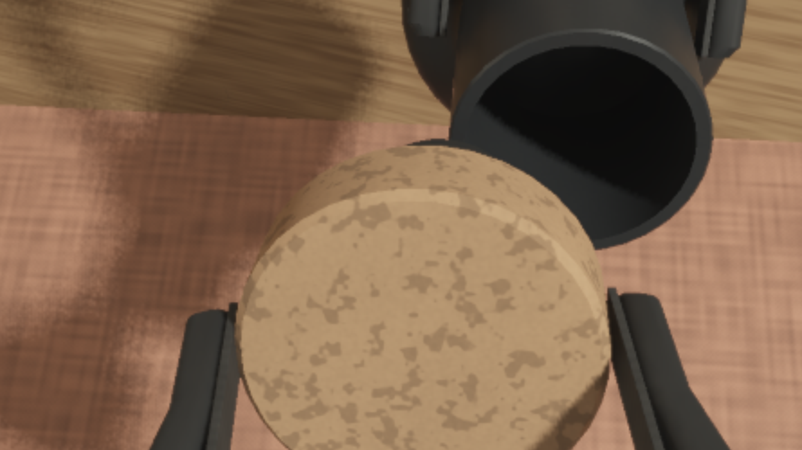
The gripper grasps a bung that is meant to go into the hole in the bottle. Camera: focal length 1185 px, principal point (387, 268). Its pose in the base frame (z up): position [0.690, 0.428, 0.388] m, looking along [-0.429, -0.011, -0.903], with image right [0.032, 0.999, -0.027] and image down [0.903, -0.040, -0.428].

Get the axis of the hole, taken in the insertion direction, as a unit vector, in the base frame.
[-0.89, 0.11, -0.45]

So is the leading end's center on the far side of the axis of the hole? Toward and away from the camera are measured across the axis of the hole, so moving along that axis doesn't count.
yes

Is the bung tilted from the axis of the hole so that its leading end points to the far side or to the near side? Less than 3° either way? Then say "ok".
far side

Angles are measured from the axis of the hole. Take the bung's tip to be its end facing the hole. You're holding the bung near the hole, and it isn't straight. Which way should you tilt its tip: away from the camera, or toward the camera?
toward

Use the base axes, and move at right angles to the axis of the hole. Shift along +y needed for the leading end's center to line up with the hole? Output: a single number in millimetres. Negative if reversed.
20

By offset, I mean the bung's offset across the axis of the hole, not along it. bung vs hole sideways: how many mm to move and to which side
20 mm, right

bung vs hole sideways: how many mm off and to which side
20 mm, left

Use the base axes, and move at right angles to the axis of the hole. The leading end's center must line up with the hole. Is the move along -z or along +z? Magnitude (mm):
+z, 9 mm
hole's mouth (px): (578, 149)
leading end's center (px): (440, 217)
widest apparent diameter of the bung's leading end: 170 px
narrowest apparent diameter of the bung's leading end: 150 px
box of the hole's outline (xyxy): [464, 45, 696, 241]
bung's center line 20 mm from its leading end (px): (430, 286)
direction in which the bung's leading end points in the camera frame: [0.11, -0.49, 0.86]
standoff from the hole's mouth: 5 mm
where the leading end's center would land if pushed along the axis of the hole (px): (442, 198)
